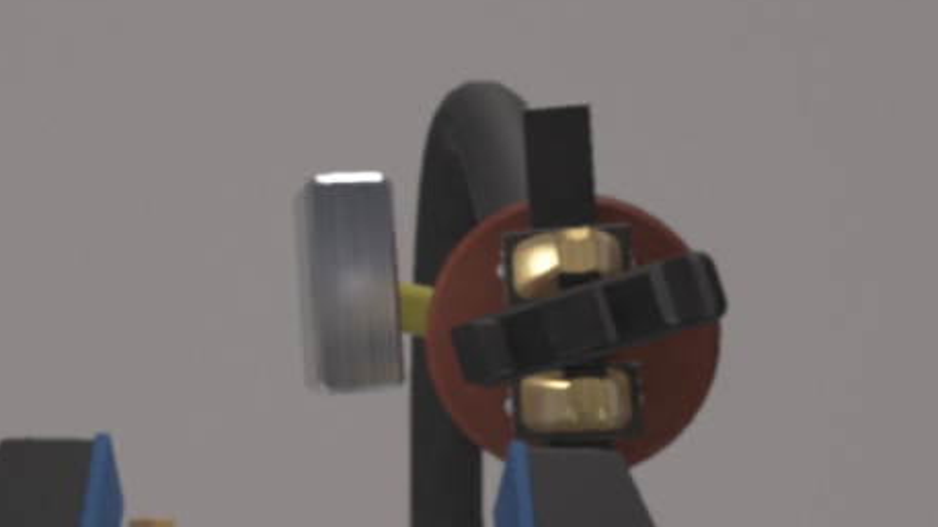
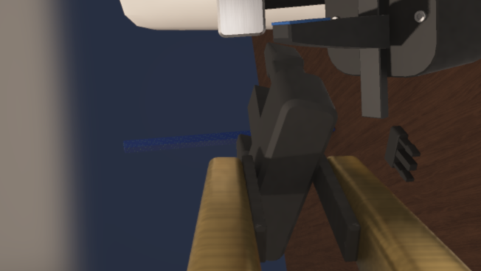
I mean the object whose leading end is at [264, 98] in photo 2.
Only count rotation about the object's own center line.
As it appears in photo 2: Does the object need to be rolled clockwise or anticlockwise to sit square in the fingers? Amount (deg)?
14 deg anticlockwise

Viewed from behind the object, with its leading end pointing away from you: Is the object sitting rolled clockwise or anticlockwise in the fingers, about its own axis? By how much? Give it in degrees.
14 deg clockwise

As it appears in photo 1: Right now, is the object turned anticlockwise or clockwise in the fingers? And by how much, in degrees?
14 deg anticlockwise

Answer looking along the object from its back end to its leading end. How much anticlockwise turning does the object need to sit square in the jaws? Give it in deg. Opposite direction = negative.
14
